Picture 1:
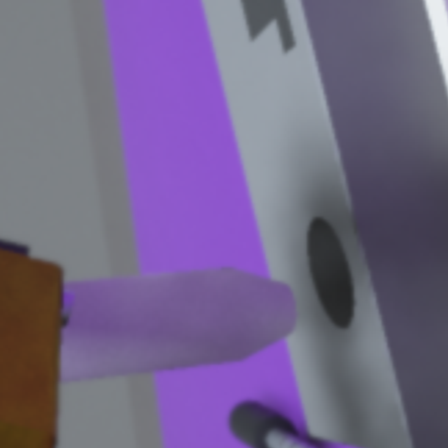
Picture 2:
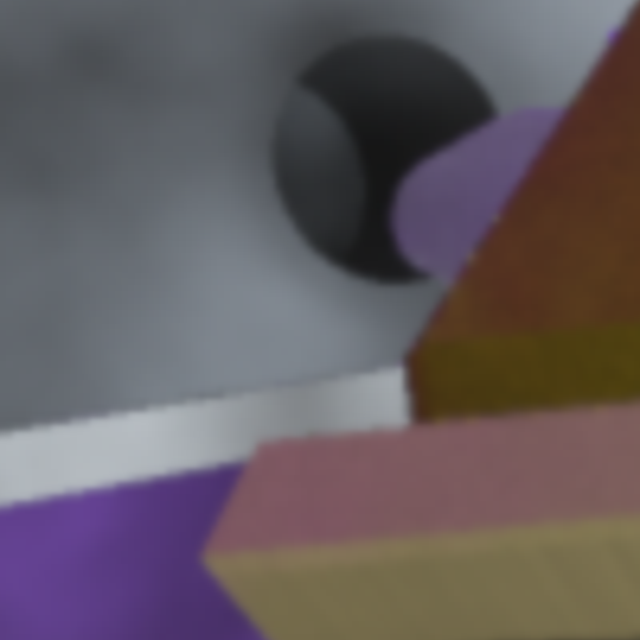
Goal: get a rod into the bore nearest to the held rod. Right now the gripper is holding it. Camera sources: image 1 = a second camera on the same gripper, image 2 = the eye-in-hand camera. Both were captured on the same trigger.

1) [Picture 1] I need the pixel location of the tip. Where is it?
(285, 308)
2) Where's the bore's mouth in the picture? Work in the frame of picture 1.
(329, 272)
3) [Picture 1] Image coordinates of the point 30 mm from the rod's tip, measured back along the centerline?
(105, 327)
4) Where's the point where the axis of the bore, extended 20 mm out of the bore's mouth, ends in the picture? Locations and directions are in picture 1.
(217, 301)
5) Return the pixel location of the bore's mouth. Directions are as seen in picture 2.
(395, 158)
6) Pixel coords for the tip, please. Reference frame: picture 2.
(442, 215)
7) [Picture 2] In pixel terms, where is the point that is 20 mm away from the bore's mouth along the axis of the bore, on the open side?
(559, 123)
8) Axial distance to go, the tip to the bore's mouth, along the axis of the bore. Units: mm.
11 mm
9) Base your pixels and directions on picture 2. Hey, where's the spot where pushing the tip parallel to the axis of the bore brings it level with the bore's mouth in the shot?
(358, 231)
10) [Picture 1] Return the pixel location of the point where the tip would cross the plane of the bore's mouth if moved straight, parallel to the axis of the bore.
(346, 293)
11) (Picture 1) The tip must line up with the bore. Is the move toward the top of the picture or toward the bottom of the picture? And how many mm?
Up, 4 mm
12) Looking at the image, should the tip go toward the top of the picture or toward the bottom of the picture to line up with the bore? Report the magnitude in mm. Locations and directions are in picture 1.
Up, 4 mm
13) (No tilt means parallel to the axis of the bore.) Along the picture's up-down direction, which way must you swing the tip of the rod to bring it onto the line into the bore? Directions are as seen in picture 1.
Upward
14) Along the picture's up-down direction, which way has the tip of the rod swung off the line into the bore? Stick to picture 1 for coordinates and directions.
Downward
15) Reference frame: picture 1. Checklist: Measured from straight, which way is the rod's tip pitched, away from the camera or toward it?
The tip is pitched 6.3° away from the camera.
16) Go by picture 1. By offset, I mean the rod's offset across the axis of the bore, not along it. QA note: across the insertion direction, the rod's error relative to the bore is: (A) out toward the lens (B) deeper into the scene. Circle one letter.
A
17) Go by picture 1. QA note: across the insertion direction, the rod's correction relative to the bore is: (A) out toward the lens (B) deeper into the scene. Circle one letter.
B
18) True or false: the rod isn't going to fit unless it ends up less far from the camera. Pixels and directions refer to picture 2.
False
